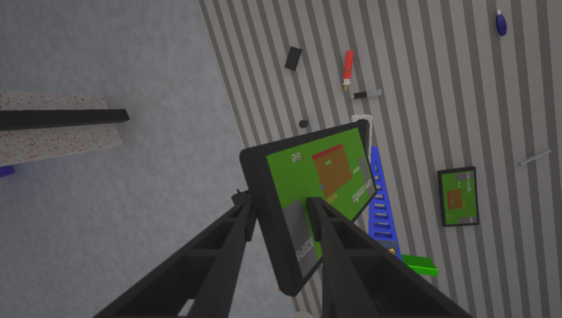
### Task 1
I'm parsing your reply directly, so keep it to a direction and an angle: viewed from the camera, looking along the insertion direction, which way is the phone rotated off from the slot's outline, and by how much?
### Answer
counterclockwise 17°
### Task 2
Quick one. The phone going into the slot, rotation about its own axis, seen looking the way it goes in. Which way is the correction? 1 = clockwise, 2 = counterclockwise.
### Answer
1
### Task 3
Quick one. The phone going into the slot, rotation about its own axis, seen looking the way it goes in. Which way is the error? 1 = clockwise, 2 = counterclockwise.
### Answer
2
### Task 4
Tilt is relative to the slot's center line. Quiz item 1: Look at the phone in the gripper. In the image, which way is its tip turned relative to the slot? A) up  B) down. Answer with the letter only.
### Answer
A
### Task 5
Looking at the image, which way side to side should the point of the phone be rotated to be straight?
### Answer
Left
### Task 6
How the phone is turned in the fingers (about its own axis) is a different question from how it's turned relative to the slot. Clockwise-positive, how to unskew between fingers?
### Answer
+21°
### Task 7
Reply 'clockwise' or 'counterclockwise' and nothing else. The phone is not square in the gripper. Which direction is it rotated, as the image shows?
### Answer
counterclockwise
